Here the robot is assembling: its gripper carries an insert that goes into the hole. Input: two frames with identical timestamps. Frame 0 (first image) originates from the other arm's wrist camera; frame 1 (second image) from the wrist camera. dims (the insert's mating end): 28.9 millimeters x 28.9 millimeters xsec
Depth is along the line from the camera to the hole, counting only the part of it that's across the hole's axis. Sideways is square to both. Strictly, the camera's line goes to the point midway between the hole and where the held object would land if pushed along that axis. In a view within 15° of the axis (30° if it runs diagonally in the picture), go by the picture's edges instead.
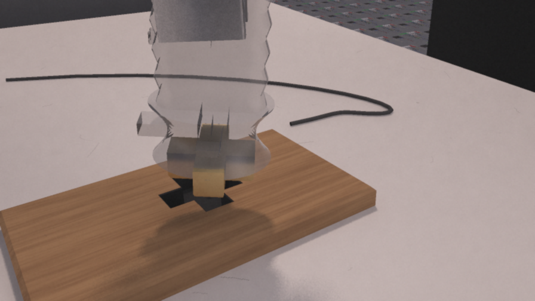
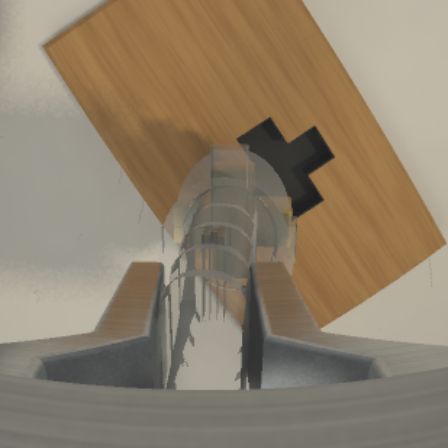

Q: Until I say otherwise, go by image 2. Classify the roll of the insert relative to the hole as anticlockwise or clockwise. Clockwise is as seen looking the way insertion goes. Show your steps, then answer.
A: Across its leading end, its midline runs from [183, 209] to [287, 212]
Matched to the hole, that would run from [192, 234] to [279, 186]
So it's rolled about 33° clockwise
=> clockwise

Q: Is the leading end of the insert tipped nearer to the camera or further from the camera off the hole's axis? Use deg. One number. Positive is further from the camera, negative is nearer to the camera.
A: -2

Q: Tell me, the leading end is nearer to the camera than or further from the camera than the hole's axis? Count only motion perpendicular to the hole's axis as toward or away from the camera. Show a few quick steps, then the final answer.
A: Image 2: leading end at [235, 211], hole at [281, 170]
Image 1: leading end at [212, 171], hole at [201, 188]
Let g be the gap along the axis, d the offset away from image 2's camera, and s the offset to the right in image 2
s ≈ -16.0 mm
In image 2 it looks 3.1 mm out along the axis: 0.29 g + 0.94 d + 0.17 s = 3.1
In image 1 it looks 5.6 mm out along the axis: 0.86 g + 0.1 d + 0.5 s = 5.6
Solving: g = 15.7 mm, d = 1.4 mm
=> further

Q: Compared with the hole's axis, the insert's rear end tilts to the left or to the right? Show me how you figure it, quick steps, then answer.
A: Leading end at [235, 211]
50 mm back along its center line: [213, 321]
If it were straight, that would be at [253, 301]
The difference has a component of 45.3 px to the left
At about 5.65 px/mm, that's 45.3 / 5.65 = 8.0 mm
Its rear end leans asin(8.0 / 50) = 9° that way, so its leading end points to the right
=> left
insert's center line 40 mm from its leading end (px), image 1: [211, 66]
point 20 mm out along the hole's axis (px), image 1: [196, 142]
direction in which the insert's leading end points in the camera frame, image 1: [-0.06, 0.82, 0.57]
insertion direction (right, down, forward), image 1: [0.03, 0.89, 0.45]
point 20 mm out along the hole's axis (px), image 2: [293, 190]
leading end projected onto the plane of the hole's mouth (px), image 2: [231, 194]
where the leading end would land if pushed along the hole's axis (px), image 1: [215, 209]
